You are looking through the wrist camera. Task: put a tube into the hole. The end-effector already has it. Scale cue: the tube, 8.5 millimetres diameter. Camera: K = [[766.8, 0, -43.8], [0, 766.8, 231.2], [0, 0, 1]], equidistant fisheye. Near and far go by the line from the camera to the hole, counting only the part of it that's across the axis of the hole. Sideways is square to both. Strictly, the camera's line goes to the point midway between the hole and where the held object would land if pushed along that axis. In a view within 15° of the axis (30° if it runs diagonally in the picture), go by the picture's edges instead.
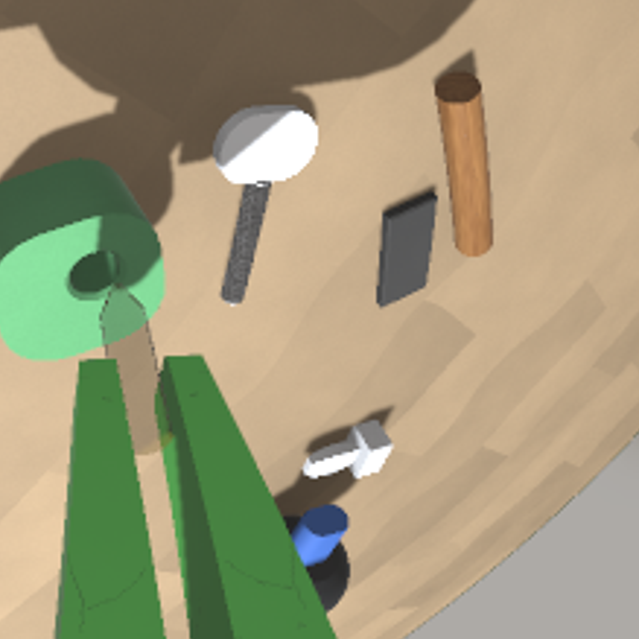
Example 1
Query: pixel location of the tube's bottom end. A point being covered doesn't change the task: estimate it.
(116, 287)
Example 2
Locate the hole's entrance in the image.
(96, 276)
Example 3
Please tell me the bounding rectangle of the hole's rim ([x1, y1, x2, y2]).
[71, 254, 122, 297]
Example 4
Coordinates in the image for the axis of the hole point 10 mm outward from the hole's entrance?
(114, 311)
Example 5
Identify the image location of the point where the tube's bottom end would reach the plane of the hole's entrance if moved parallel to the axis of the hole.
(116, 286)
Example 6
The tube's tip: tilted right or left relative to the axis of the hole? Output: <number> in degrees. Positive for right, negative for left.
11.0
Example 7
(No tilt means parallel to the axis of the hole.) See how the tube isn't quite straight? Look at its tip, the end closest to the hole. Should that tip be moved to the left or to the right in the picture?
Left
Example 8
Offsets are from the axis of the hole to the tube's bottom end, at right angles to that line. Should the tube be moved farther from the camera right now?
No
